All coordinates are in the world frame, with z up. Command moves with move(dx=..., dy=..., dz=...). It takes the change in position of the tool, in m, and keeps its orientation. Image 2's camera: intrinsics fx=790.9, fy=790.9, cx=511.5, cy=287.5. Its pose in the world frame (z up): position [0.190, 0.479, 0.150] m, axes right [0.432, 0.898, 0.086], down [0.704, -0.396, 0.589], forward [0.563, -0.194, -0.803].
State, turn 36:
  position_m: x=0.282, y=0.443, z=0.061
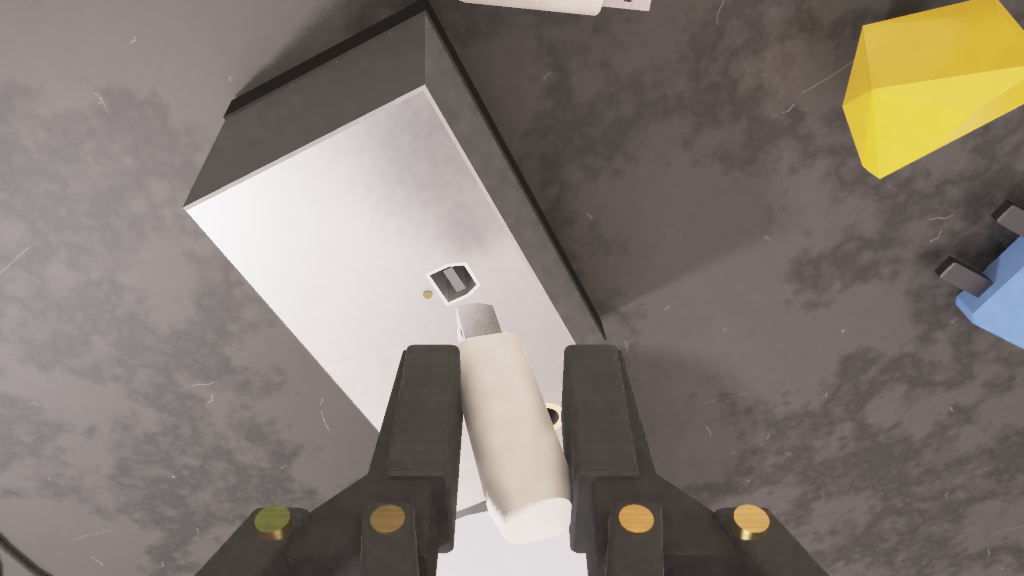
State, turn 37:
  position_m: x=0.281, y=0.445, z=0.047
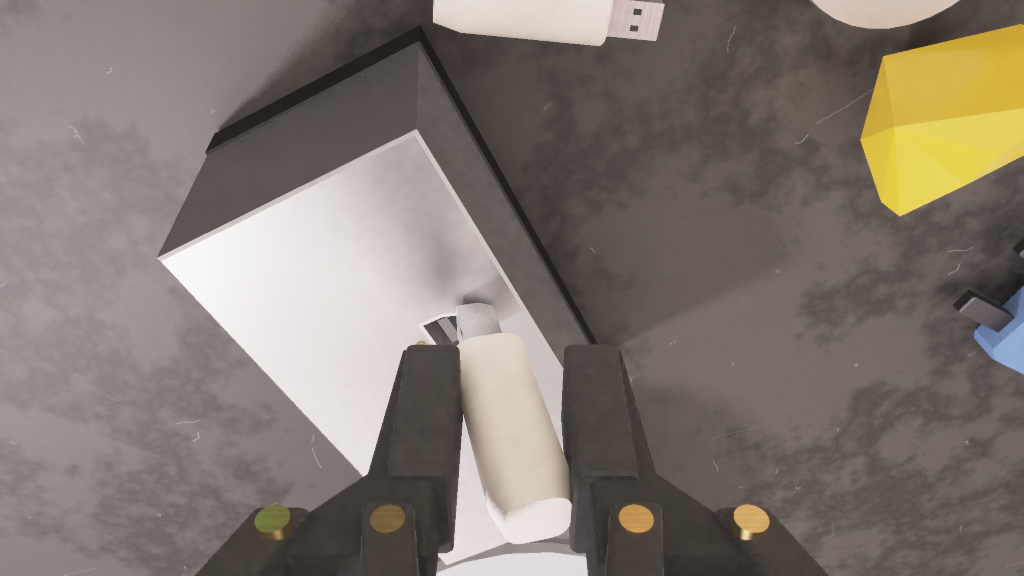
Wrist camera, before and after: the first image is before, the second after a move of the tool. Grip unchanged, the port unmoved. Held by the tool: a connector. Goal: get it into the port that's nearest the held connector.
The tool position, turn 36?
x=0.282, y=0.443, z=0.061
